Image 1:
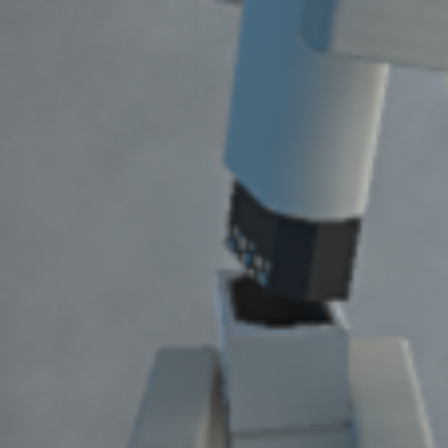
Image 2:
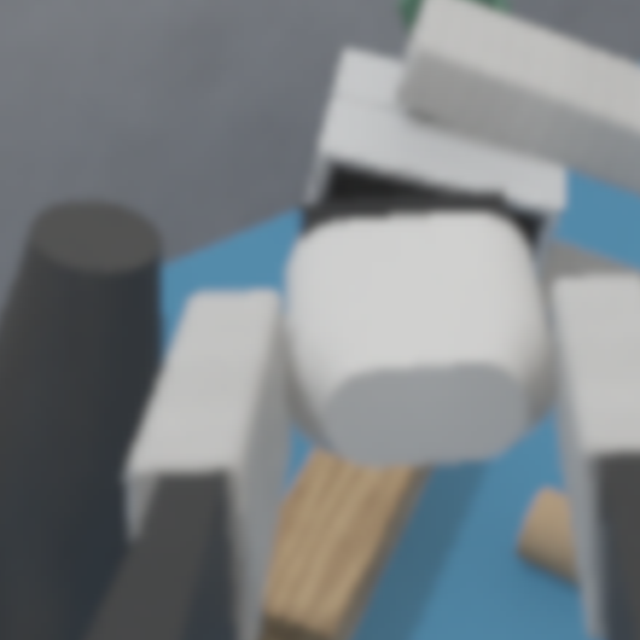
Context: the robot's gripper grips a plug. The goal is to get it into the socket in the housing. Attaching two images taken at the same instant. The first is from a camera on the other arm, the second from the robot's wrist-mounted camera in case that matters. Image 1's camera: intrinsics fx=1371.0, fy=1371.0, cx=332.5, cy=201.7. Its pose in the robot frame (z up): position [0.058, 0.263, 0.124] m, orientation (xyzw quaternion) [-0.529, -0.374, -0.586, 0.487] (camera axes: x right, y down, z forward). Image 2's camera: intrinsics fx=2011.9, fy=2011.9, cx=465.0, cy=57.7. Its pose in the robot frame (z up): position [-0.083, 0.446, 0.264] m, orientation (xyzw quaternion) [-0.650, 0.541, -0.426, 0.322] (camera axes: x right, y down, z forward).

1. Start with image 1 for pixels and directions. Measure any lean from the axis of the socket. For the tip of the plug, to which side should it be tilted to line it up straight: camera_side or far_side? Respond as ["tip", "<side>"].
["tip", "camera_side"]

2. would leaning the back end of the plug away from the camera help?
yes

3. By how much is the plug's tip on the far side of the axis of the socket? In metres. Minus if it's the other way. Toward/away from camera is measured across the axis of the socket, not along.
0.0026

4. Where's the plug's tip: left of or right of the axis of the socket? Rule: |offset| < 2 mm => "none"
none

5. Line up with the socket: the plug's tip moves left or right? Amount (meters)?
left, 0.0006 m

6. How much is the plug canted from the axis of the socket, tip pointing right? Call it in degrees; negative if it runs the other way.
-10.2

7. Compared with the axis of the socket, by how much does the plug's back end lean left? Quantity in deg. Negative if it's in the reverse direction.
-10.2

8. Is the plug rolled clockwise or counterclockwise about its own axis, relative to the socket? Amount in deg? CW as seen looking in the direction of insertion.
counterclockwise, 17.0 degrees
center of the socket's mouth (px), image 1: [276, 296]
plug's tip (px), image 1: [279, 268]
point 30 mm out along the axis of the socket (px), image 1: [266, 76]
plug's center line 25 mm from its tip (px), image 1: [305, 91]
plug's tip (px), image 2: [404, 236]
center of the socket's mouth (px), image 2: [426, 233]
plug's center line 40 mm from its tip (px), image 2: [424, 396]
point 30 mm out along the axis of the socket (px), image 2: [406, 383]
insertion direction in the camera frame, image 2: [0.05, -0.43, 0.90]
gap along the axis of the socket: 0.0031 m
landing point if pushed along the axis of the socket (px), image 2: [406, 223]
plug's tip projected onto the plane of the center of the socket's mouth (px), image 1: [280, 290]

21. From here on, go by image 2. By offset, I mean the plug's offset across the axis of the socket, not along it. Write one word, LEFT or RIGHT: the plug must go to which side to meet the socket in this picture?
RIGHT
